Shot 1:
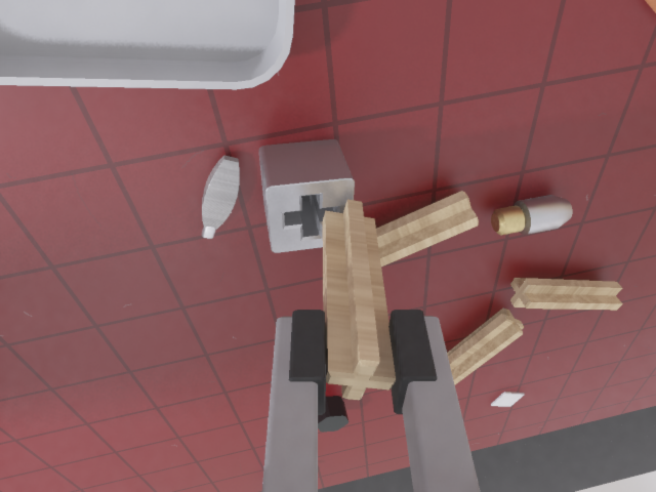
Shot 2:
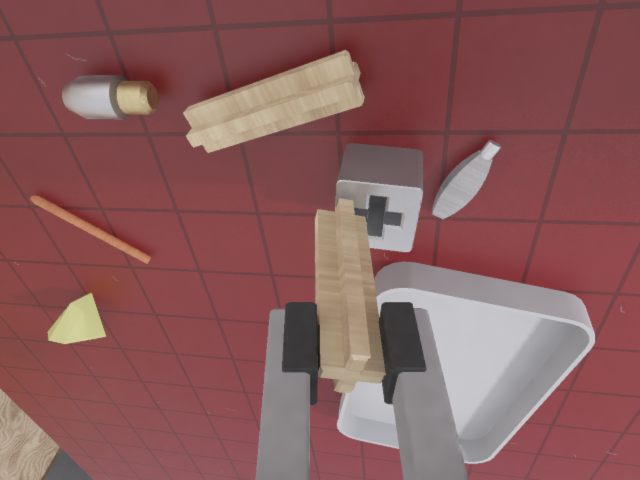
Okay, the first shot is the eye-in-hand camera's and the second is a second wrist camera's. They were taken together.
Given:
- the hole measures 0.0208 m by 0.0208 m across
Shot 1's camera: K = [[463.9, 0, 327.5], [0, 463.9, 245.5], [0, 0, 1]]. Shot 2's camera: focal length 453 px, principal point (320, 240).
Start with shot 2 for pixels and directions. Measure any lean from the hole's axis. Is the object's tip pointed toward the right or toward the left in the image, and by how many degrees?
Toward the left, 10.4°

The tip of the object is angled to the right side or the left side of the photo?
It is angled to the left side.

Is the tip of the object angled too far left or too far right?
Too far left

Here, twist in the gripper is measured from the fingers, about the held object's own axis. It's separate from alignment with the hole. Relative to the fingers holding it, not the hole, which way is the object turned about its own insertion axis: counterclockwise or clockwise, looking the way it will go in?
Clockwise

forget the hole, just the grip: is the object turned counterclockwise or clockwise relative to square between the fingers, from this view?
clockwise

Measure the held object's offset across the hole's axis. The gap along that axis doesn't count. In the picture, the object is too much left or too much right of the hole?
Too much left

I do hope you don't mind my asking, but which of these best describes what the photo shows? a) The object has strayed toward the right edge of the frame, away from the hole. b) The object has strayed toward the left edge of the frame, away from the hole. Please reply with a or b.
b

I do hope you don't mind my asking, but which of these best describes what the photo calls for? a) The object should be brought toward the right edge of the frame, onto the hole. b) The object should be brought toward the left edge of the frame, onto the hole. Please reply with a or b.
a

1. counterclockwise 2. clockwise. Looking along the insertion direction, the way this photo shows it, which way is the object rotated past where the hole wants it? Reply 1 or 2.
2

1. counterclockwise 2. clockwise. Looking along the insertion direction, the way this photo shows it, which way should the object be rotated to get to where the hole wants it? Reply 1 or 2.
1

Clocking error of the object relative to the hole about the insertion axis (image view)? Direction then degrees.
CW 11.7 deg
